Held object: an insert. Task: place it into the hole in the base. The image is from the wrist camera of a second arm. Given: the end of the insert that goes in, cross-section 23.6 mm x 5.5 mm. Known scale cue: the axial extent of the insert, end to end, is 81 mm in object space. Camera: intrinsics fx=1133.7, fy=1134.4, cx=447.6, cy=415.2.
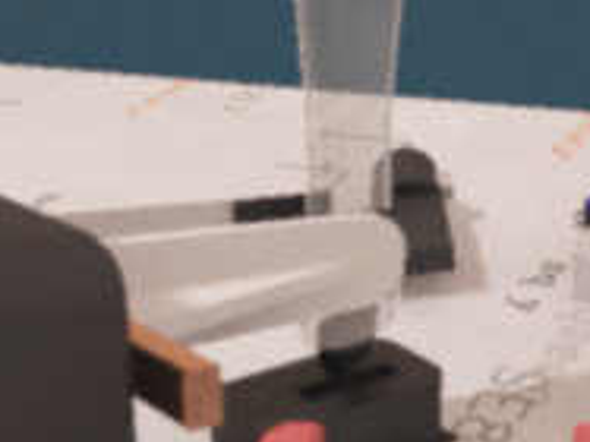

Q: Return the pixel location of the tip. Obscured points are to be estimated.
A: [348, 365]
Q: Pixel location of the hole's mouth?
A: [347, 380]
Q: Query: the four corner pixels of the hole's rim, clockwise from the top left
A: [294, 389], [380, 361], [398, 370], [311, 400]
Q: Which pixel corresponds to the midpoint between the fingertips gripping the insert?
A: [361, 242]
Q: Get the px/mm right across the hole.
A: 4.4
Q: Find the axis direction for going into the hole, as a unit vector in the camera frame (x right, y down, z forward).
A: [-0.04, 0.88, 0.48]
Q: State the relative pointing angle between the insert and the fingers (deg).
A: 90°
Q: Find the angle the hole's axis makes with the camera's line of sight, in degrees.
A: 63°
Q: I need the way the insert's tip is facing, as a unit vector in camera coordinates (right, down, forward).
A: [-0.04, 0.93, 0.37]
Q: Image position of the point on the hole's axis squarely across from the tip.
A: [347, 368]
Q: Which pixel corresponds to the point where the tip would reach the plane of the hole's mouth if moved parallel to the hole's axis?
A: [348, 376]
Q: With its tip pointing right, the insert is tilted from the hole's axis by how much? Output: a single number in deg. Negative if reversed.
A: 0
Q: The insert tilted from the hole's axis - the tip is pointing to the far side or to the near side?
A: Near side
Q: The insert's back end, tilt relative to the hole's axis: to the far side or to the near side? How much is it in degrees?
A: Far side, 7°
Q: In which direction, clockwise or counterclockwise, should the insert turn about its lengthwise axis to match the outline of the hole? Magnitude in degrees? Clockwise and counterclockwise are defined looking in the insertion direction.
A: Clockwise, 32°
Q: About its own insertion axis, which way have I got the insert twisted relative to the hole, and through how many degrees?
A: Counterclockwise, through 32 degrees.
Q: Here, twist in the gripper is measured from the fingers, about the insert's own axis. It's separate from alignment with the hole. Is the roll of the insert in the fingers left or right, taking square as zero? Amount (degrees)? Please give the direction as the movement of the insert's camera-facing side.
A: Right, 32°
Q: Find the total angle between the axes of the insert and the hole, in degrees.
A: 7°
